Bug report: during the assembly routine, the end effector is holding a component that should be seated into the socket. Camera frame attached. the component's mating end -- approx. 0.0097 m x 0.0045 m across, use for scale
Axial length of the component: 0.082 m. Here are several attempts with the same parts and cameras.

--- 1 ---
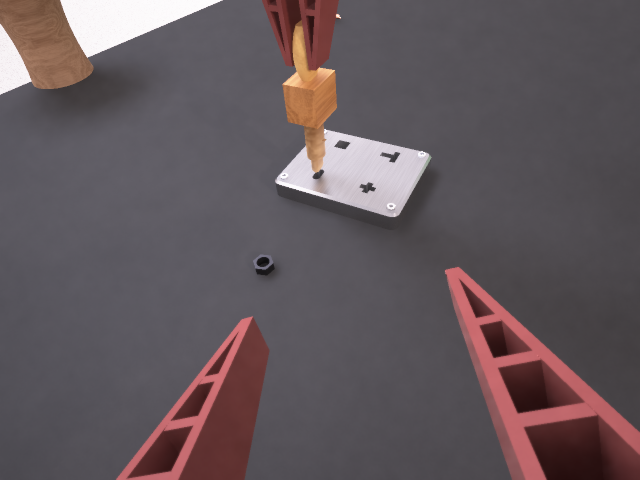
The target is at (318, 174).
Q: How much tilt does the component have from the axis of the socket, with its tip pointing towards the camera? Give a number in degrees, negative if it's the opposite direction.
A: 0.0
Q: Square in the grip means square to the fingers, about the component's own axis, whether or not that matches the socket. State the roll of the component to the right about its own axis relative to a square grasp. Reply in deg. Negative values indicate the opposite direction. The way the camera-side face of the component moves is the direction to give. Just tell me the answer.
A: 0.0
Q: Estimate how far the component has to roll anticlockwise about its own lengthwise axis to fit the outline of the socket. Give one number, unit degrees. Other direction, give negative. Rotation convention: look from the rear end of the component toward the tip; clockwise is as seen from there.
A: 0.0

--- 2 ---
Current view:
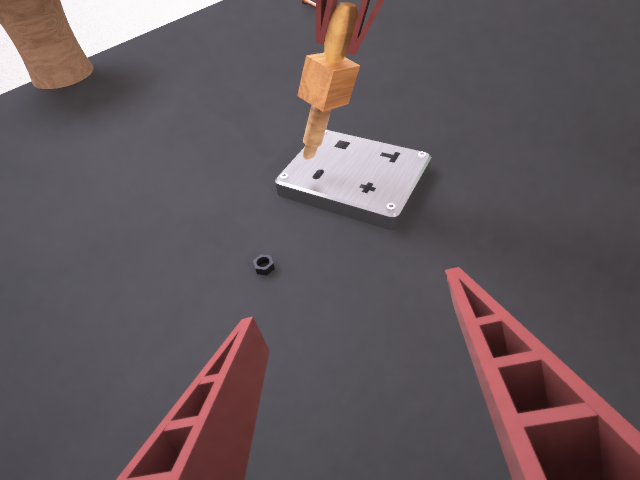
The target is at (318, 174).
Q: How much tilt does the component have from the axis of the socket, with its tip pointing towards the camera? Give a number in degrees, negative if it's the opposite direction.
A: 3.3
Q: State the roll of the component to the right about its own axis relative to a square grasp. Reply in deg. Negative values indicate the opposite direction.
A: -28.5
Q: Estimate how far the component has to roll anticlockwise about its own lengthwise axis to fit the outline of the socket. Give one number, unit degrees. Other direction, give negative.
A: 13.1

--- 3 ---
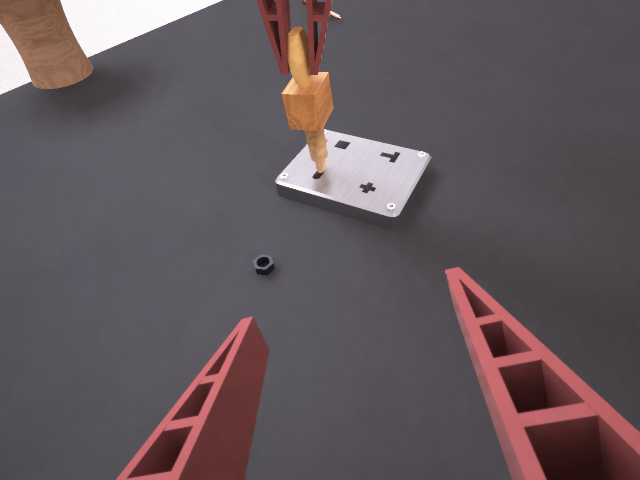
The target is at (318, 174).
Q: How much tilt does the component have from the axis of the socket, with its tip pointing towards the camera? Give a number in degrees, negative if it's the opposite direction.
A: -1.8
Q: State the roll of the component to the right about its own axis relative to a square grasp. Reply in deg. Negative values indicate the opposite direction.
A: -12.5
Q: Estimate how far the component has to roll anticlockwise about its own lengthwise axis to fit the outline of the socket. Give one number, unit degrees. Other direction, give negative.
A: -9.4

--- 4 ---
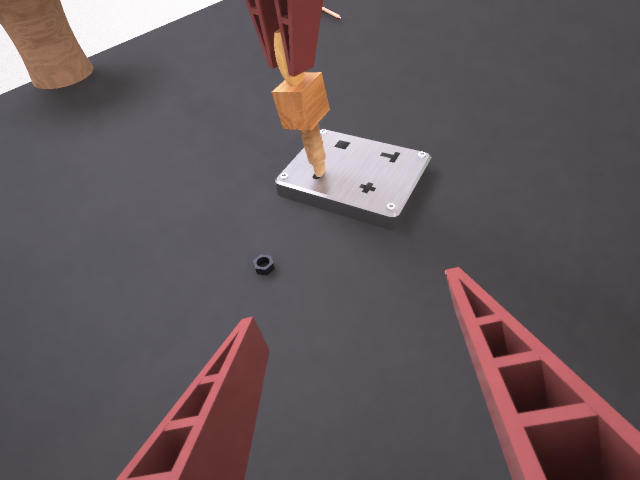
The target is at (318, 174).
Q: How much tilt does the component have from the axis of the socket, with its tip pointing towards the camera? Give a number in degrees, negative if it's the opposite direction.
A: 5.3
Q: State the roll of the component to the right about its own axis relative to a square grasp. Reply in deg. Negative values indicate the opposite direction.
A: 18.4
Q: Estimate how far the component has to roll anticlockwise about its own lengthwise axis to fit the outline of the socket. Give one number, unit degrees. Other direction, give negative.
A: -1.1

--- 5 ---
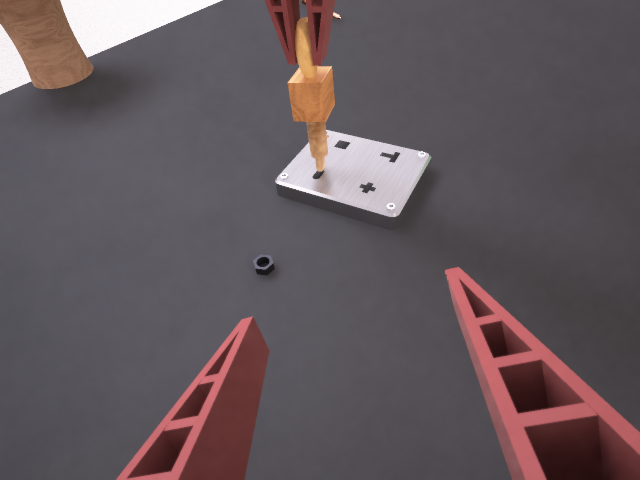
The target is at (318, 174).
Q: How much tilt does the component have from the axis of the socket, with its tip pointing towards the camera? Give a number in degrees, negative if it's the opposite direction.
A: 5.5
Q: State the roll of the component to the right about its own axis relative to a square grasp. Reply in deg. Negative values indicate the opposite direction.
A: -0.1
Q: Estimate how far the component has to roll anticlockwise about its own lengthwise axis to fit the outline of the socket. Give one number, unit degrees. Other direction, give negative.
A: -13.9

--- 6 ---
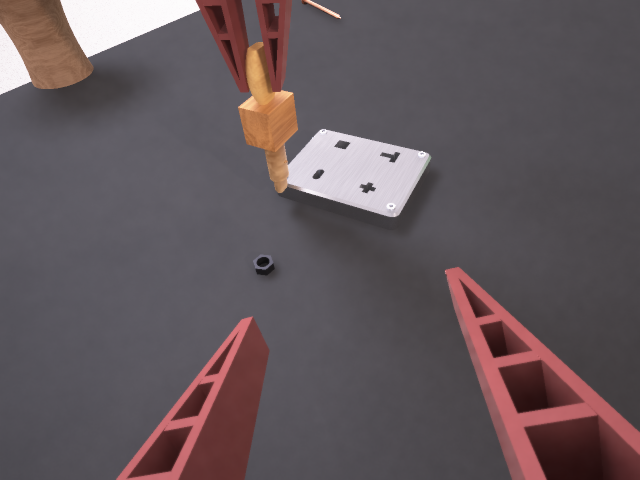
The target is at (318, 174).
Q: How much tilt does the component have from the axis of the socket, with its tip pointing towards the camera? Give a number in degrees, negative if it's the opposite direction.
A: 0.0
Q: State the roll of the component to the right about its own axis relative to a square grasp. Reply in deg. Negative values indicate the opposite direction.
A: -23.1
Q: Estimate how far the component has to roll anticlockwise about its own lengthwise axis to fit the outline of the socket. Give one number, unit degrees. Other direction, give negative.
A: 1.3
